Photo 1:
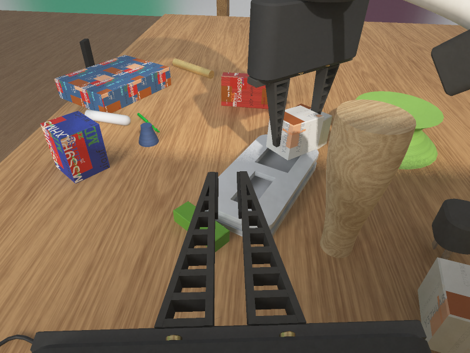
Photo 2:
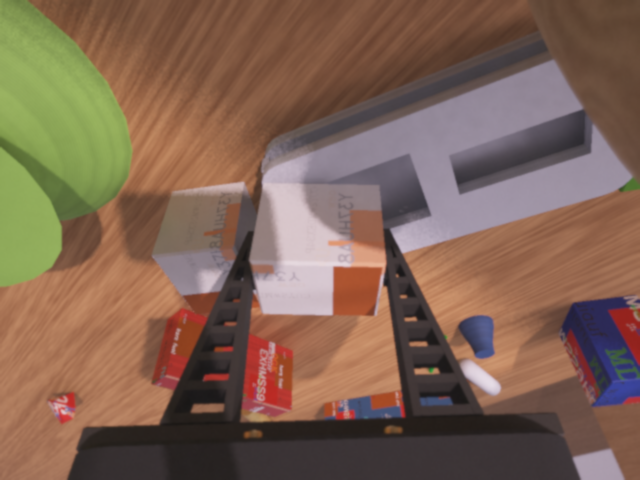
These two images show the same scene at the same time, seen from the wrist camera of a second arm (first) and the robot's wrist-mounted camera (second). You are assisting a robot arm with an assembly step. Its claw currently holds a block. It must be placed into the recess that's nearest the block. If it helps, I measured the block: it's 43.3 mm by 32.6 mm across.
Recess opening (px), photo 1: (280, 156)
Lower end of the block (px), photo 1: (291, 148)
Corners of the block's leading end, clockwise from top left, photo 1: (267, 147), (295, 137), (315, 149), (287, 160)
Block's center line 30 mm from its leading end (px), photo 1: (296, 122)
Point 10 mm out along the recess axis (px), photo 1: (281, 147)
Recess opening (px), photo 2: (365, 205)
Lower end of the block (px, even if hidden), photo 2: (321, 212)
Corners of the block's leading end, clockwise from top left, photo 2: (266, 183), (376, 185), (370, 238), (274, 236)
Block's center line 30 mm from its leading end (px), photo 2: (319, 273)
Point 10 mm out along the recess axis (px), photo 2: (368, 223)
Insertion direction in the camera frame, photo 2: [-0.03, -0.74, 0.67]
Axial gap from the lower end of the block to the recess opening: 1.7 mm
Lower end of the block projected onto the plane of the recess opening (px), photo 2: (321, 209)
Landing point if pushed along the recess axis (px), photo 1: (291, 149)
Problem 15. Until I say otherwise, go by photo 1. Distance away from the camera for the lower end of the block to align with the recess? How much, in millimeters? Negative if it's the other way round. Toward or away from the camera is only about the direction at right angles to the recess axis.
-14.5
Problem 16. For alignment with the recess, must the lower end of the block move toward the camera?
Yes
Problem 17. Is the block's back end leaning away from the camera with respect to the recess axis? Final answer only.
Yes
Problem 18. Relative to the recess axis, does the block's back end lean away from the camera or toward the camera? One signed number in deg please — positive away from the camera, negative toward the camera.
3.3
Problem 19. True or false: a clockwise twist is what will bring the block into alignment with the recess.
False
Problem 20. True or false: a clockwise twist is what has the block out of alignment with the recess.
True
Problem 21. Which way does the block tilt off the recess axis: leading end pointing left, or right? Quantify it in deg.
Left, 1.2°
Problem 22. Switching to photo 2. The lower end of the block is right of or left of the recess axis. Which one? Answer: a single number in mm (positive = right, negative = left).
-18.0
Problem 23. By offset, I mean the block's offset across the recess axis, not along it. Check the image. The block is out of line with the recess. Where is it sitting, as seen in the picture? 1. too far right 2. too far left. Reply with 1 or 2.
2
